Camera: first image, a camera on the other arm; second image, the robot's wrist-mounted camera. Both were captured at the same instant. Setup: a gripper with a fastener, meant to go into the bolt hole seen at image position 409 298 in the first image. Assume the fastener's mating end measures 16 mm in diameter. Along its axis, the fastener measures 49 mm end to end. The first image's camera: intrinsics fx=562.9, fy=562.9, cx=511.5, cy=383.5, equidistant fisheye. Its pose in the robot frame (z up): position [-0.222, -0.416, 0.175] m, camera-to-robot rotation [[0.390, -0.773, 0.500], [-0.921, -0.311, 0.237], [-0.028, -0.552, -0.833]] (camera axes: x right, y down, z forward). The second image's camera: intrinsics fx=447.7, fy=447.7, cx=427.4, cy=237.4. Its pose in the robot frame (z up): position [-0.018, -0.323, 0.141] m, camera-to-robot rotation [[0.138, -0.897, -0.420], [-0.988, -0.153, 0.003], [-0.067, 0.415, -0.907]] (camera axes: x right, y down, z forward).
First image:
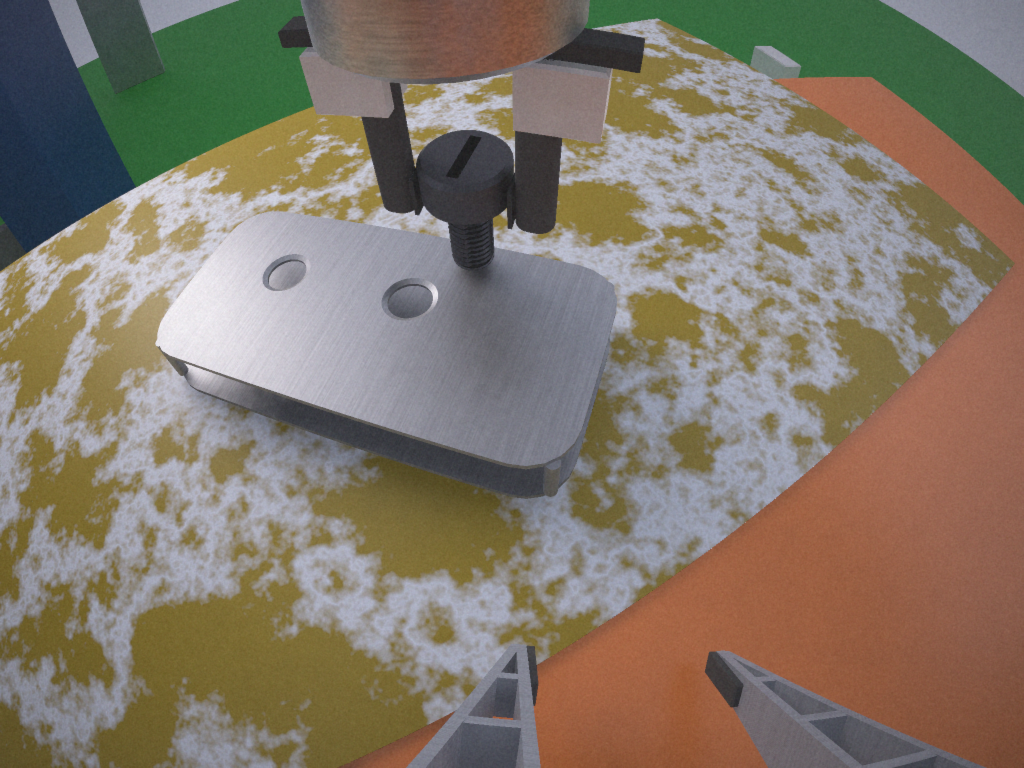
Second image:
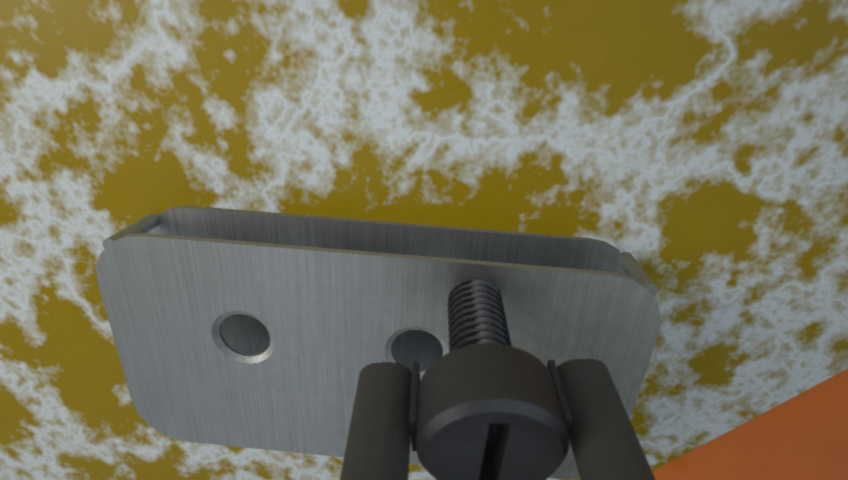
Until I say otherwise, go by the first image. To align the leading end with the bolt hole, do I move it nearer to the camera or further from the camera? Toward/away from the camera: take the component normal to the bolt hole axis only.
Nearer
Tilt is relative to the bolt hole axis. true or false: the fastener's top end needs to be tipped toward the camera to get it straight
false
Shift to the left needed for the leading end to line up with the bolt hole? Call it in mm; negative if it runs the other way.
26
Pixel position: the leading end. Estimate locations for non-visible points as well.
(473, 255)
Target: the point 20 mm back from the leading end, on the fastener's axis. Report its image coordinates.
(470, 219)
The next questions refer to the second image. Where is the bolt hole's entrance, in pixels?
(416, 353)
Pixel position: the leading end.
(474, 298)
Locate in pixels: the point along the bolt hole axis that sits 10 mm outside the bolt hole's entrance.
(413, 375)
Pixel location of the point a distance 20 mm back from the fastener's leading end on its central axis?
(480, 348)
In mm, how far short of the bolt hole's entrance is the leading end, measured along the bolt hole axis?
3 mm
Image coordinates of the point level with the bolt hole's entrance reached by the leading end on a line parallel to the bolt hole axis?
(474, 292)
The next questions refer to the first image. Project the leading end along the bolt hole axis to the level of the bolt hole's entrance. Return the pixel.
(474, 261)
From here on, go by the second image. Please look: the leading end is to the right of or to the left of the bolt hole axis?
Right
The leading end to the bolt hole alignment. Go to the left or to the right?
Left
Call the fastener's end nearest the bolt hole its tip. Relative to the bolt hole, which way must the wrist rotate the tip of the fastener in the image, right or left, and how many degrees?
Right, 3 degrees
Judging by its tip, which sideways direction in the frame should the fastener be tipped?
Right
